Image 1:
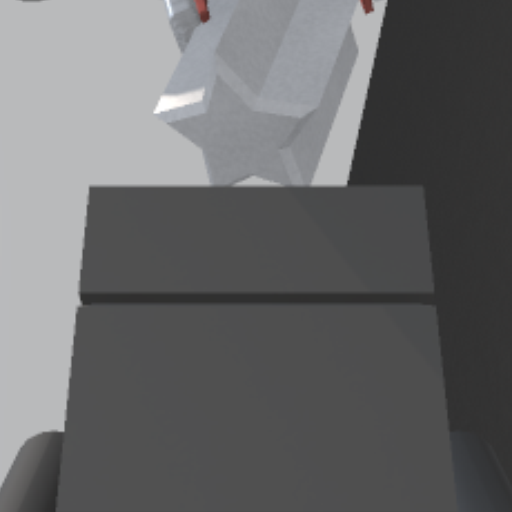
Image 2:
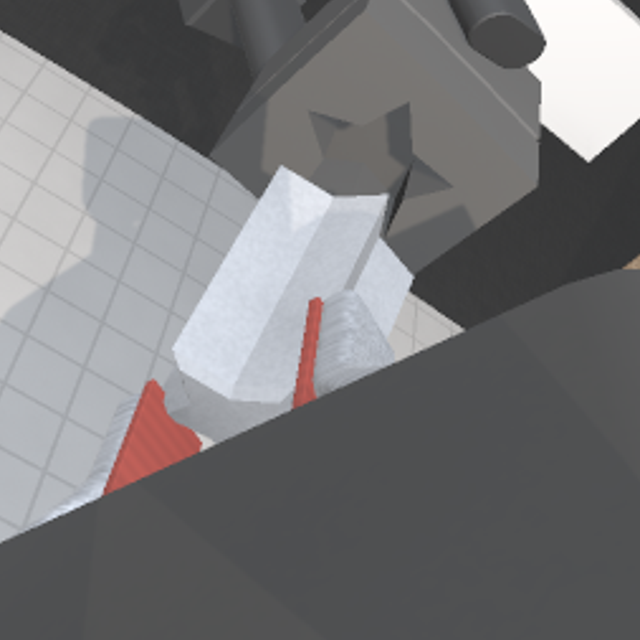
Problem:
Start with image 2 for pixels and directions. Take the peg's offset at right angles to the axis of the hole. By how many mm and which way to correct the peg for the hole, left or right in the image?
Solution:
2.0 mm right
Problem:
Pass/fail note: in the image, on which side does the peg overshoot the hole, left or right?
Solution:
Left
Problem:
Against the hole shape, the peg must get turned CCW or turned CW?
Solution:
CCW
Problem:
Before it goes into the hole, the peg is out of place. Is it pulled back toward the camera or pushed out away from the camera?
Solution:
Pulled back
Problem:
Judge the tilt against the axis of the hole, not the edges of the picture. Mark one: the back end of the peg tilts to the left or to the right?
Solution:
left
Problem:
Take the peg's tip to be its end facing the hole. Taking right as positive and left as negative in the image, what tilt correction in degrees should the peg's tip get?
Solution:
-6°
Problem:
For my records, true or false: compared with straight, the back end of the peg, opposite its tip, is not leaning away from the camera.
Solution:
False
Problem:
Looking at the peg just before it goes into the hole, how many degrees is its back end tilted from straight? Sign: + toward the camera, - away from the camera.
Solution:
-15°
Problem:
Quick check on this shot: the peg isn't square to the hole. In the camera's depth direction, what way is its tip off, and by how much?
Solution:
Toward the camera, 15°
